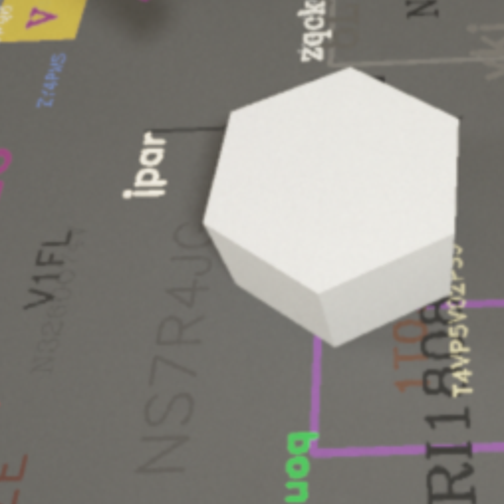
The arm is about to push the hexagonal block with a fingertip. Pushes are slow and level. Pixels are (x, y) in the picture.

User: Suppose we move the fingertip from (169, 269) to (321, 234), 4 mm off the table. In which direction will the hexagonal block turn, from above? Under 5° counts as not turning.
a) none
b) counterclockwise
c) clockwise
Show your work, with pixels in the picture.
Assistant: In the picture, it goes mostly right.
The center of mass is at (342, 204). Projected to the push's height, it's at (347, 229).
The push's line passes through the center of mass.
Pushing right, through the center of mass, slides it with almost no turn.
Answer: a
